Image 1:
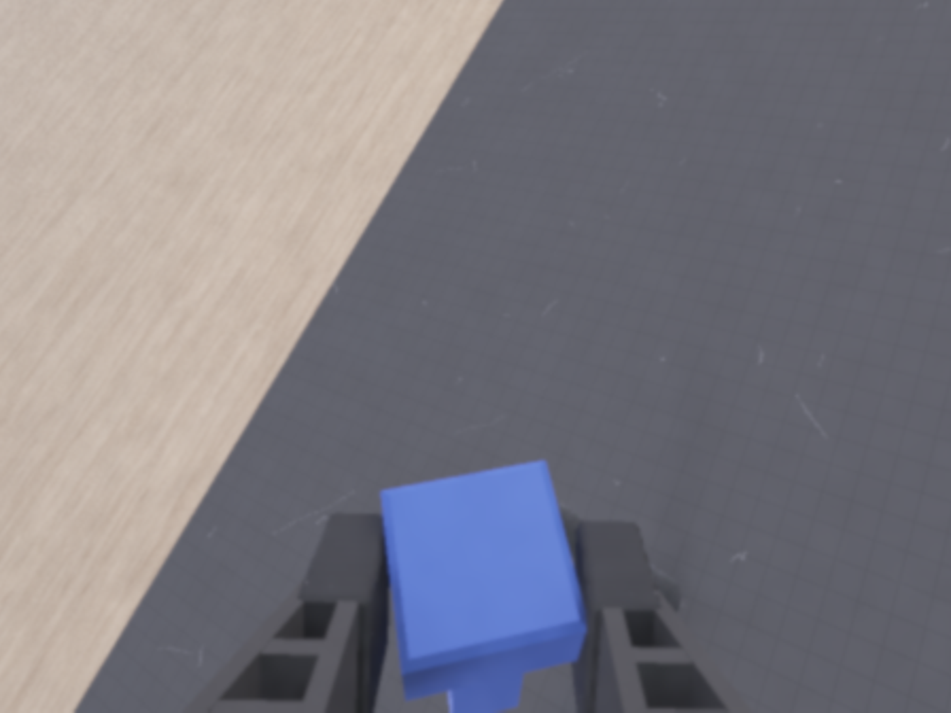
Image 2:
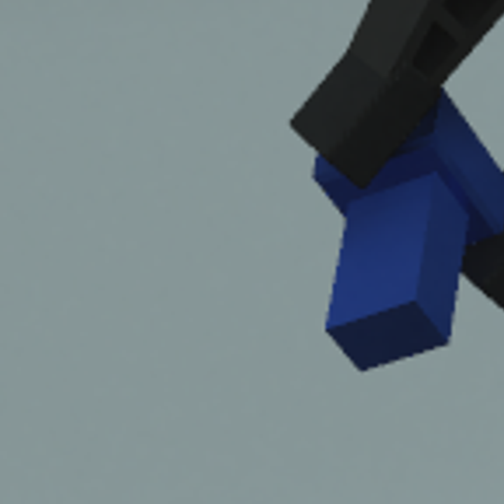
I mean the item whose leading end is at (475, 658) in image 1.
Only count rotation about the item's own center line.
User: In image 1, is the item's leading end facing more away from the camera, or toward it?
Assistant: away

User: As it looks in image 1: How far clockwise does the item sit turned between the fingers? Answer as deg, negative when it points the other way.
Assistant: -13.4

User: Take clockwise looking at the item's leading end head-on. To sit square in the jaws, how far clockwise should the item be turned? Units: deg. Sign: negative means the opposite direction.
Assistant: -13.4

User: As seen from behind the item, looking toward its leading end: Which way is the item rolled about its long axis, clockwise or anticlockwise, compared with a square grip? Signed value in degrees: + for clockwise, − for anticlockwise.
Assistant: -13.4

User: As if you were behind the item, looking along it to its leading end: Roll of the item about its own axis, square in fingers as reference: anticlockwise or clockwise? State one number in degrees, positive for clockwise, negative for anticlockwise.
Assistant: -13.4
